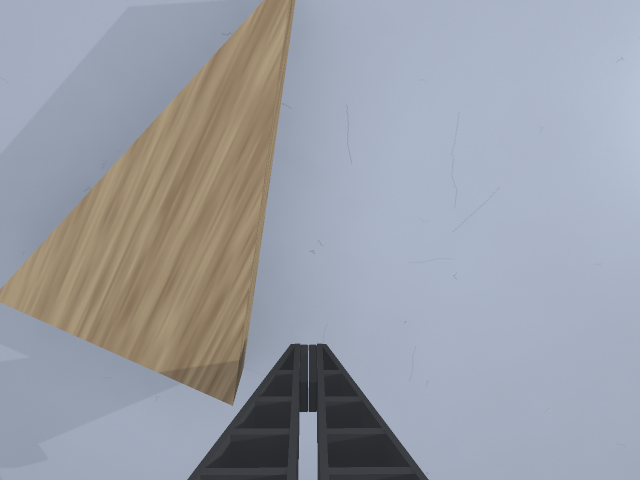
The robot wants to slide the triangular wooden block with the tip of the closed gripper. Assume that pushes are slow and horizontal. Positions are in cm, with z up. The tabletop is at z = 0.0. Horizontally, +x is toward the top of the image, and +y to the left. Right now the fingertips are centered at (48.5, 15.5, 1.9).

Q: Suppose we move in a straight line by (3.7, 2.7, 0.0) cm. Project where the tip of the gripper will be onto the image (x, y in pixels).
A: (215, 242)

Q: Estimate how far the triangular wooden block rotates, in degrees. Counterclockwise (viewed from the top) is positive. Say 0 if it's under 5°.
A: 0
